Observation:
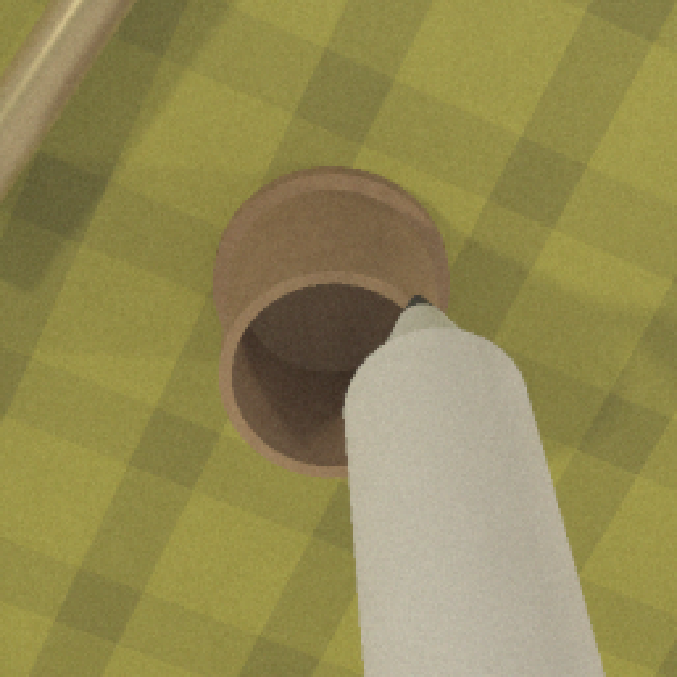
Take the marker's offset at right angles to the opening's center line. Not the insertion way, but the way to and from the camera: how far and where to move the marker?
8.7 mm farther from the camera

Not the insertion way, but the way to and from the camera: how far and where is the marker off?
8.7 mm too close to the camera

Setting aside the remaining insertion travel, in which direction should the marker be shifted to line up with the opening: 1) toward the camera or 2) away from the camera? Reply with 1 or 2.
2

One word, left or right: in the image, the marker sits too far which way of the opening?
right

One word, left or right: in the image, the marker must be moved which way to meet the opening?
left
